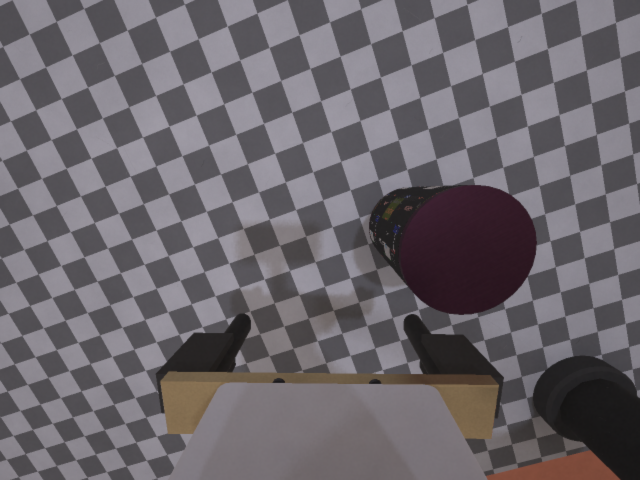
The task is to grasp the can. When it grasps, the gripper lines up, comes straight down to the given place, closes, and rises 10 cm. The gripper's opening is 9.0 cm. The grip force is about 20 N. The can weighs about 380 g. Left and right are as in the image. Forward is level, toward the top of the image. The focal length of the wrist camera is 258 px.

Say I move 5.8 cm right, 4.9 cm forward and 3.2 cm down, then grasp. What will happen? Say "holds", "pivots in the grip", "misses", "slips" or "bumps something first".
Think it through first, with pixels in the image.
Open fingertips: (346, 234) and (481, 233)
Their height above the table: 7.8 cm
Way in: a finger hits the can at (515, 249).
Answer: bumps something first
